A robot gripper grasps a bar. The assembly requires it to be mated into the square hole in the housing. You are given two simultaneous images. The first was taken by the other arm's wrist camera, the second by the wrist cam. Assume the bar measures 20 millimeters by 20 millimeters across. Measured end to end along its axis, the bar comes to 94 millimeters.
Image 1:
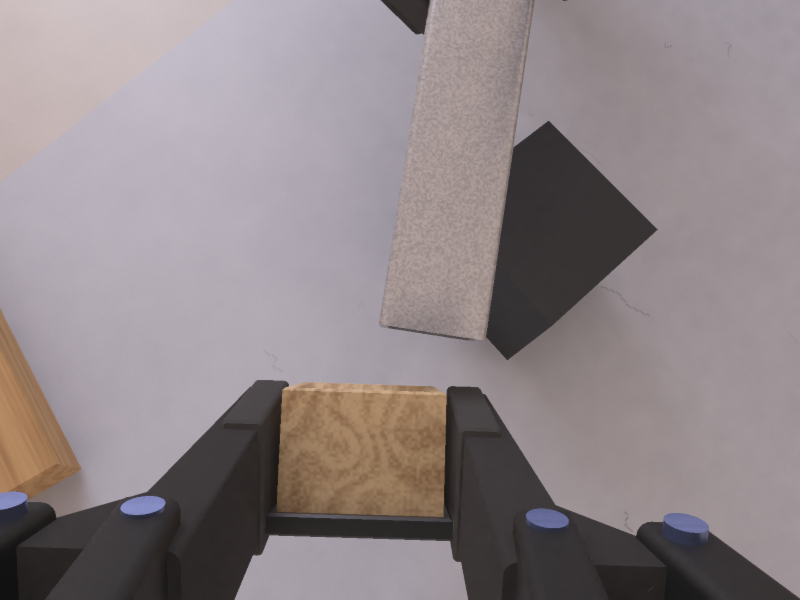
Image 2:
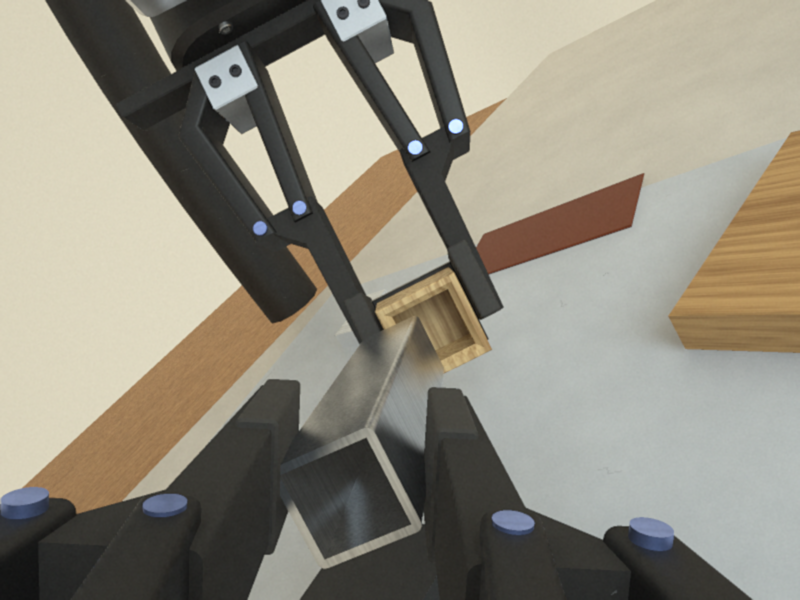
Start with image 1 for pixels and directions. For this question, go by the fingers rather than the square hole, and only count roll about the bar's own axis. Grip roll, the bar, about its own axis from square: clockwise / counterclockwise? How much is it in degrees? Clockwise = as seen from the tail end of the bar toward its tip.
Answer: 30° counterclockwise
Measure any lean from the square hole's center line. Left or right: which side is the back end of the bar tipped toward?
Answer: Right
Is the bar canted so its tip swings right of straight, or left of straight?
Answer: Left
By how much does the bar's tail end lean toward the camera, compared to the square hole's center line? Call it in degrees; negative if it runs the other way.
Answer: 1
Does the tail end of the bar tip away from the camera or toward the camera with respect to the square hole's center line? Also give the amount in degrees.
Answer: 1° toward
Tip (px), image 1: (429,333)
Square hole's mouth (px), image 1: (367,386)
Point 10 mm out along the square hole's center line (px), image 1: (369,335)
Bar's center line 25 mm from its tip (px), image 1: (448,210)
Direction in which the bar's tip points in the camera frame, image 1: [-0.15, 0.99, -0.07]
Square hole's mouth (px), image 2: (434,331)
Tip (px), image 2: (402,356)
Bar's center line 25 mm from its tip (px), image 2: (393,379)
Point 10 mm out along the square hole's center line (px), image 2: (436,337)
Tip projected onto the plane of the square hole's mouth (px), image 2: (402,348)
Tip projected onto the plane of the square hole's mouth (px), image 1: (428,388)
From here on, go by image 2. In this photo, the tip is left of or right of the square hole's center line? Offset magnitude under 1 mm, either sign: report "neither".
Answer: Left
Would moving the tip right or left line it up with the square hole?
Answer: Right
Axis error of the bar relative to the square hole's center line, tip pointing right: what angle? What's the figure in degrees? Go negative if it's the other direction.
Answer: 7
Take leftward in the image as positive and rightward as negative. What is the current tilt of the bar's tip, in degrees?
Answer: -7°
